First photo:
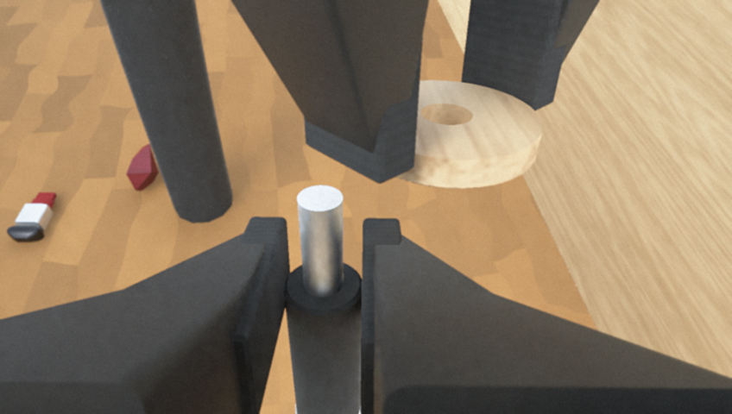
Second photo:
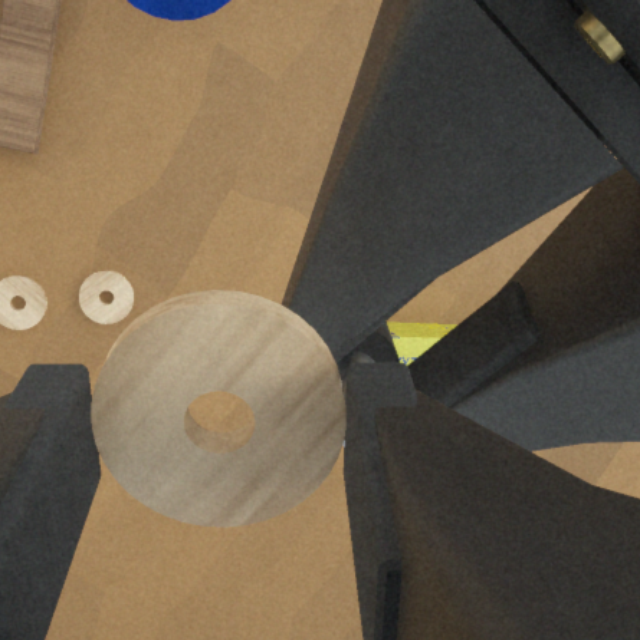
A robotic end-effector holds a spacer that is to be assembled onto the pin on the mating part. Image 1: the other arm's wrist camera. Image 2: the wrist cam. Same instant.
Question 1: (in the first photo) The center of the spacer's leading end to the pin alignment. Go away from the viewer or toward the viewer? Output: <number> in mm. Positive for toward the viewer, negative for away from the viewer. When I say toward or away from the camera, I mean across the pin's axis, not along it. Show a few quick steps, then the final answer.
The first photo: leading end at [443, 141], pin at [320, 197]
The second photo: leading end at [221, 403], pin at [367, 434]
Let g be the gap along the axis, d the offset away from the first photo's camera, and s the offset to the right in the first photo
s ≈ 16.9 mm
In the first photo it looks 7.3 mm out along the axis: 0.83 g + 0.55 d - 0.08 s = 7.3
In the second photo it looks -14.1 mm across the axis (right is positive): -0.85 d - 0.52 s = -14.1
Solving: g = 6.3 mm, d = 6.2 mm
Answer: 6.2
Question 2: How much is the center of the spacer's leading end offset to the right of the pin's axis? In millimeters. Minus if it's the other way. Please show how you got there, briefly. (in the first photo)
Leading end at [443, 141], pin at [320, 197]
Gap along the axis ≈ 6.5 mm
Pushed straight on, it lands at [438, 179]
Its miss has a component of 117.2 px to the right
Scale that way ≈ 6.92 px/mm
Offset = 117.2 / 6.92 = 16.9 mm
Answer: 16.9
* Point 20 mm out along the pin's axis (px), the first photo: [314, 54]
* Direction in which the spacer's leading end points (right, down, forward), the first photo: [-0.02, 0.82, 0.58]
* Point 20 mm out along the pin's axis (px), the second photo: [391, 543]
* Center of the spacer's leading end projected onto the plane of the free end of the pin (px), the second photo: [224, 375]
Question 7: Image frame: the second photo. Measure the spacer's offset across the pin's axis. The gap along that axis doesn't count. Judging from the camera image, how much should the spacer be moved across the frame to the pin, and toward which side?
15.7 mm toward the right
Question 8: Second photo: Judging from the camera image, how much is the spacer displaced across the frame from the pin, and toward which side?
15.7 mm toward the left
